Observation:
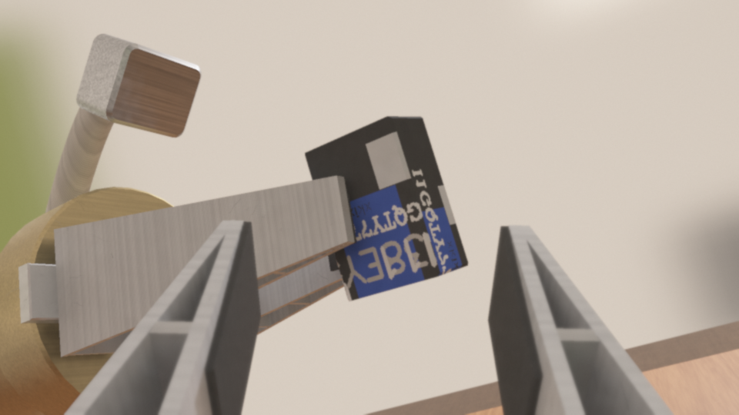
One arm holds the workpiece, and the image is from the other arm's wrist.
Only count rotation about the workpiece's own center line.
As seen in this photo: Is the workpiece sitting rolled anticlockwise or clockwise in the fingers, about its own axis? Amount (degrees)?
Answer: 12.5° anticlockwise
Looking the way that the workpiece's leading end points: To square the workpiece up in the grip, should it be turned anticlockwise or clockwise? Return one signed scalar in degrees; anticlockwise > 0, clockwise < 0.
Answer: 12.5
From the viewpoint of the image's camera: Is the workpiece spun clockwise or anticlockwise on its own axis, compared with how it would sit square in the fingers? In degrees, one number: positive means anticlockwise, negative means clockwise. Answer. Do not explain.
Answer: 12.5
